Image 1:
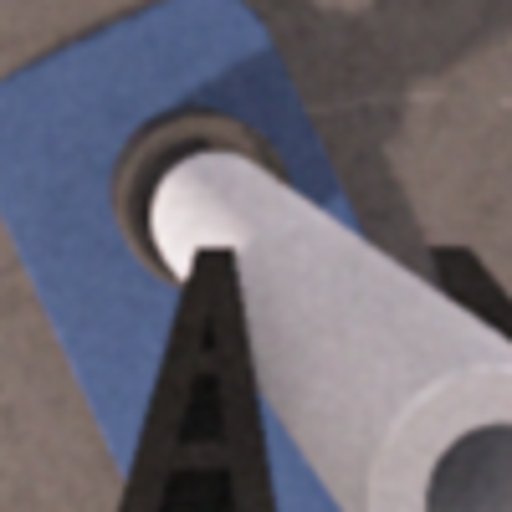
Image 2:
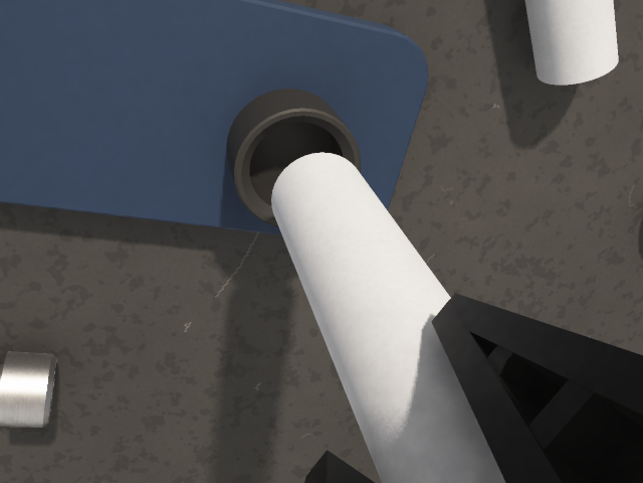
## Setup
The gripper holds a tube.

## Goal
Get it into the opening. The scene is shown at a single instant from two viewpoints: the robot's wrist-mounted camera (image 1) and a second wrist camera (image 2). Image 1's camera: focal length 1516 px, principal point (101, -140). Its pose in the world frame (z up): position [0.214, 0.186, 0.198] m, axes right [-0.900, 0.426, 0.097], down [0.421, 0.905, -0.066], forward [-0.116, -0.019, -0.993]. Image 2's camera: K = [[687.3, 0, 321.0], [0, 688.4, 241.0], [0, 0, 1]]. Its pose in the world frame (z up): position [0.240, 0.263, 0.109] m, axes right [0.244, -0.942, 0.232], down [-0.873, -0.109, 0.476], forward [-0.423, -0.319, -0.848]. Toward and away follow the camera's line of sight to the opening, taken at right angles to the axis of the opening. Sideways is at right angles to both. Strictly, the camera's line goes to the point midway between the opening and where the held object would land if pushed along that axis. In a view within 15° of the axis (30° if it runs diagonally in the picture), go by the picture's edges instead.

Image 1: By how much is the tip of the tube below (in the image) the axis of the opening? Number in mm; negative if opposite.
-0.3

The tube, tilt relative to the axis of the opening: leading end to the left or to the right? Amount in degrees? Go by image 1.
0 degrees

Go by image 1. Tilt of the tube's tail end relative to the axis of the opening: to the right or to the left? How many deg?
0 degrees

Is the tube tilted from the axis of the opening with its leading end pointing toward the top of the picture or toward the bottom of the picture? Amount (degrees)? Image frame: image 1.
0 degrees
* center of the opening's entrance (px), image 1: (207, 203)
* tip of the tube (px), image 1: (216, 216)
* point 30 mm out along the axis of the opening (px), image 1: (251, 246)
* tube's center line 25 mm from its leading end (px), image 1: (255, 255)
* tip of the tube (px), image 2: (318, 197)
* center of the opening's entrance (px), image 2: (299, 171)
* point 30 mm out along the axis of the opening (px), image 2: (342, 254)
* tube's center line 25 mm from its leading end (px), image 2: (361, 275)
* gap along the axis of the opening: 11.9 mm
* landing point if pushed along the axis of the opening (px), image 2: (303, 169)
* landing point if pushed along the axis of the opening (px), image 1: (201, 201)

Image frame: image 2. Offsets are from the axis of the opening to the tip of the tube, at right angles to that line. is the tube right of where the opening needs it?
yes

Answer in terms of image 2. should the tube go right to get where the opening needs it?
no
